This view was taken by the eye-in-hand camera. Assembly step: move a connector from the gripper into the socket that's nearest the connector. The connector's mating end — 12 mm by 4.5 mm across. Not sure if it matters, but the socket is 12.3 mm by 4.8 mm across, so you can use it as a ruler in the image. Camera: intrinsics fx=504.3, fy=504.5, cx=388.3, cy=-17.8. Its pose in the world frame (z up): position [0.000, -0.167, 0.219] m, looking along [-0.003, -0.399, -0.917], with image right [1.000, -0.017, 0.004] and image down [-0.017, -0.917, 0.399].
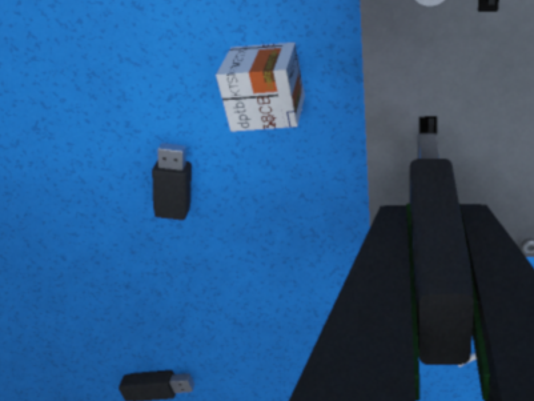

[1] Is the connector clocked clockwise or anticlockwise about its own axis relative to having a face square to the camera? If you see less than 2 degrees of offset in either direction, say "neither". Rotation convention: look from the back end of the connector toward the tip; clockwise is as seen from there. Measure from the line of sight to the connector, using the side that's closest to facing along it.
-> clockwise
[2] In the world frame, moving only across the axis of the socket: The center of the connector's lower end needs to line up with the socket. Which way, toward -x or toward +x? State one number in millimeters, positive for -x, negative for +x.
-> -1
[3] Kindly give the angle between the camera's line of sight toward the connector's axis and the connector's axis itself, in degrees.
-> 38
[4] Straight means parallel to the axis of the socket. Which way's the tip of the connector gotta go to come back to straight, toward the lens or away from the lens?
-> Toward
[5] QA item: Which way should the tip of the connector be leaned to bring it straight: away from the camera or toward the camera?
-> The tip should be leaned 4° toward the camera.
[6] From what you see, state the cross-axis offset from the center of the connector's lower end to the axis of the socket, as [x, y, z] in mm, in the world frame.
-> [0.9, -1.0, 0.0]
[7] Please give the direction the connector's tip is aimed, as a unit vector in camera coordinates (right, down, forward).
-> [0.00, -0.33, 0.94]
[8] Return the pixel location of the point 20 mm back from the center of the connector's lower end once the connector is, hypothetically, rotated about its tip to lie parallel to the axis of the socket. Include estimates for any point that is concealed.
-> (433, 222)
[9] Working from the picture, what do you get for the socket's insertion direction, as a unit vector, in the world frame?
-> [0.00, 0.00, -1.00]
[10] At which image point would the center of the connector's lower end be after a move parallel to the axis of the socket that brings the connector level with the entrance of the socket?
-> (424, 132)
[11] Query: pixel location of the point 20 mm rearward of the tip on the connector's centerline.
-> (433, 216)
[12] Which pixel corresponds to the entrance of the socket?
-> (427, 135)
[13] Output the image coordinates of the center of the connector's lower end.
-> (426, 153)
